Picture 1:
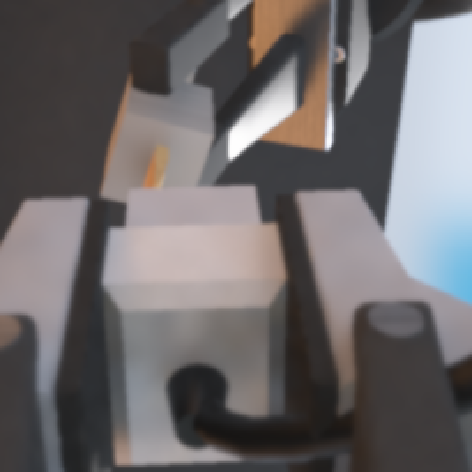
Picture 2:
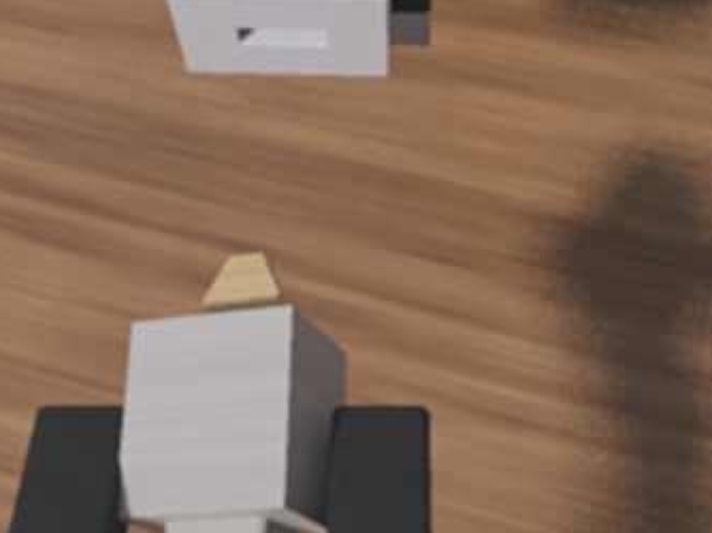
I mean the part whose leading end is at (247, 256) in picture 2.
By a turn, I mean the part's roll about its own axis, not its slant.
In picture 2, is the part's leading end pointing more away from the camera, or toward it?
Away
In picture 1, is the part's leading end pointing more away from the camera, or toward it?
Toward
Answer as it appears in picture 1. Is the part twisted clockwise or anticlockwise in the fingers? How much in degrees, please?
Clockwise, 17.9 degrees
